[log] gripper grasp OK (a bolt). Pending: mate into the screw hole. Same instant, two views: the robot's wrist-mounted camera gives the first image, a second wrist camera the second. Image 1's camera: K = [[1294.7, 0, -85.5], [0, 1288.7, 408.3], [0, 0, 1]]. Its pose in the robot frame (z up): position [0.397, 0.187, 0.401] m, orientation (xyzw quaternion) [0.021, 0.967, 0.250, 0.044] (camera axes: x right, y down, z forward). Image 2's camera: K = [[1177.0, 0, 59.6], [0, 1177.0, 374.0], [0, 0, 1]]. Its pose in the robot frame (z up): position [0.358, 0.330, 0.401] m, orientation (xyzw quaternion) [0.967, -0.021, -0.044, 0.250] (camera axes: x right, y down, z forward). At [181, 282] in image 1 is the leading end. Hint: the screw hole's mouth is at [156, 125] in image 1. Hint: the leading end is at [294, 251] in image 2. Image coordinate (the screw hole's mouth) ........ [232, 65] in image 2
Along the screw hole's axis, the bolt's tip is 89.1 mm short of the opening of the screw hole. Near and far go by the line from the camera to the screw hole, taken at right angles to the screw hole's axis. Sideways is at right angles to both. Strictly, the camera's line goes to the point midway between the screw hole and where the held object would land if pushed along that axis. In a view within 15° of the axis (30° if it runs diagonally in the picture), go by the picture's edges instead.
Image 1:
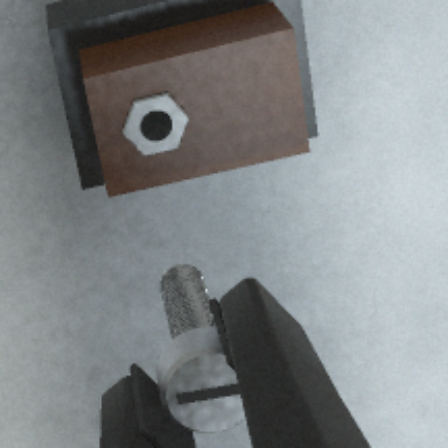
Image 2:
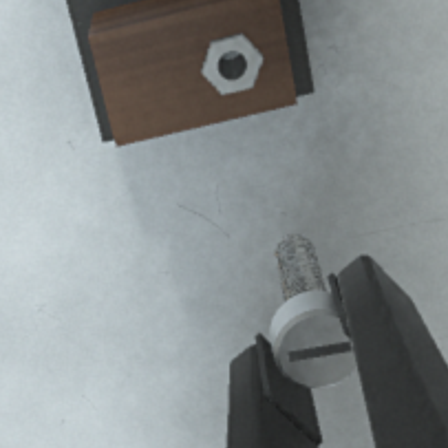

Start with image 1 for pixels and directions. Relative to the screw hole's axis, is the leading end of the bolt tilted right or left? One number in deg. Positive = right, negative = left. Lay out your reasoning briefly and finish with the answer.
Leading end at [181, 282]
30 mm back along its center line: [209, 385]
If it were straight, that would be at [209, 385]
The difference has a component of 0.0 px right
At about 8.85 px/mm, that's 0.0 / 8.85 = 0.0 mm
Its back end leans asin(0.0 / 30) = 0° that way
Answer: 0
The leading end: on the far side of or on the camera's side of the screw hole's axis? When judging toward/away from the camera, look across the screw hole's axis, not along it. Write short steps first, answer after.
Image 1: leading end at [181, 282], screw hole at [156, 125]
Image 2: leading end at [294, 251], screw hole at [232, 65]
Let g be the gap along the axis, d the offset away from image 1's camera, and s the offset to the right in image 1
s ≈ -2.9 mm
In image 1 it looks 21.2 mm out along the axis: 0.3 g + 0.95 d + 0.02 s = 21.2
In image 2 it looks 28.5 mm out along the axis: 0.26 g - 0.96 d + 0.07 s = 28.5
Solving: g = 89.1 mm, d = -5.8 mm
Answer: Camera's side
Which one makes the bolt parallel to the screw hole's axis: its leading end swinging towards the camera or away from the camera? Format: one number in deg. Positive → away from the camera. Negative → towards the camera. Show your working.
If it were straight, the bolt would be seen about 24° from end-on
It's seen about 24° from end-on
Its back end leans 24 - 24 = 0°
Answer: 0
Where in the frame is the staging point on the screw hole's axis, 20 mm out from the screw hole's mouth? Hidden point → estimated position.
[165, 157]
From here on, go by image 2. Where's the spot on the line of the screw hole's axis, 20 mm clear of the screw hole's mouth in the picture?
[237, 91]
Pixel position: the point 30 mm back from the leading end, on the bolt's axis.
[318, 344]
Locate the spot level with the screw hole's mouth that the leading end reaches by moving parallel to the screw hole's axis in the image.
[253, 88]
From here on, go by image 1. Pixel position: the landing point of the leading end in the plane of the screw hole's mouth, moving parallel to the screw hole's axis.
[133, 101]
